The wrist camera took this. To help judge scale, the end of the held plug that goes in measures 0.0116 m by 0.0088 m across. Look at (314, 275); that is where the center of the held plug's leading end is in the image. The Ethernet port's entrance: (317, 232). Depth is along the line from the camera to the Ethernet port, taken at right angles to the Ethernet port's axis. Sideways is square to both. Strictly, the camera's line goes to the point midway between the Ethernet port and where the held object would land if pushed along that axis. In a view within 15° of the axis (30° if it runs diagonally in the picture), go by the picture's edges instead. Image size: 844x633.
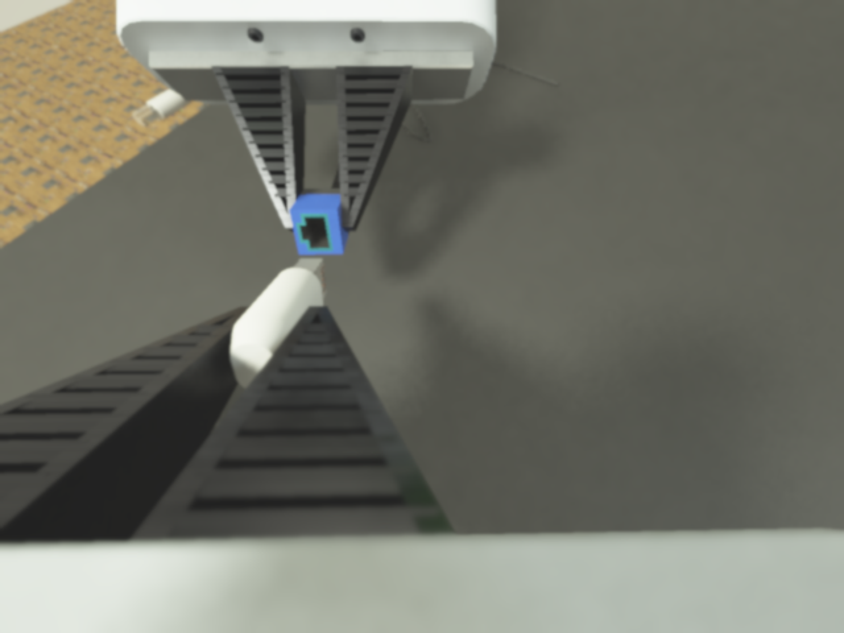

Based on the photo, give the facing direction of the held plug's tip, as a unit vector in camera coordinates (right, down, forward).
[-0.02, -0.47, 0.88]

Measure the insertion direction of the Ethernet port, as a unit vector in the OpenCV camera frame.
[-0.03, -0.60, 0.80]

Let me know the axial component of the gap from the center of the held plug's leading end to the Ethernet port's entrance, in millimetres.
24.2 mm

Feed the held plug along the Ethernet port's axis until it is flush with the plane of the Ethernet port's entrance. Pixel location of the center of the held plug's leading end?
(327, 241)

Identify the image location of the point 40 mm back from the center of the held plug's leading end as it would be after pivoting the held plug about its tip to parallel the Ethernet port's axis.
(276, 371)

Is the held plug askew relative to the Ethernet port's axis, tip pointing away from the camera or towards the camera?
Away

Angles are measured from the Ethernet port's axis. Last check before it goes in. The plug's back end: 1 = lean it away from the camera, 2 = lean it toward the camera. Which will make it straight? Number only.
1

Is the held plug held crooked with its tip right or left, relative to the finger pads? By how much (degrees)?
0°

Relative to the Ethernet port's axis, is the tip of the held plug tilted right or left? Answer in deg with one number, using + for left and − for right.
-5

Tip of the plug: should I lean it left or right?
Left.

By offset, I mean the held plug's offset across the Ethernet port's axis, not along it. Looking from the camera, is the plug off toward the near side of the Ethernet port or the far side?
Far side
